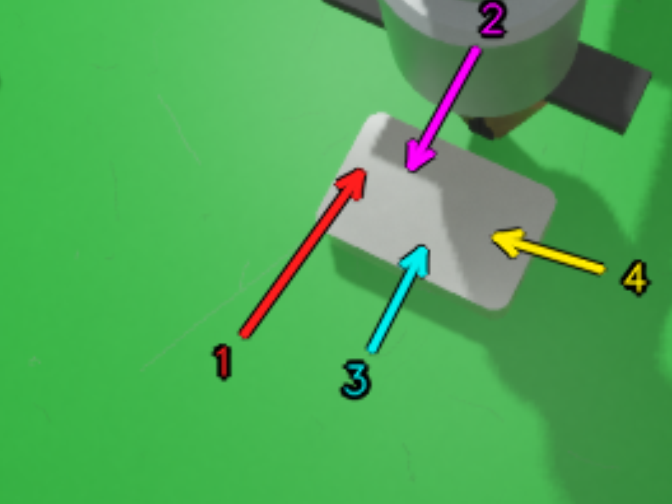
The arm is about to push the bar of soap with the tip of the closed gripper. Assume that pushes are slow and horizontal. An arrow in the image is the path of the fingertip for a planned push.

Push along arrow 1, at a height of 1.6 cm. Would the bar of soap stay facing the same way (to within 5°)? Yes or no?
No
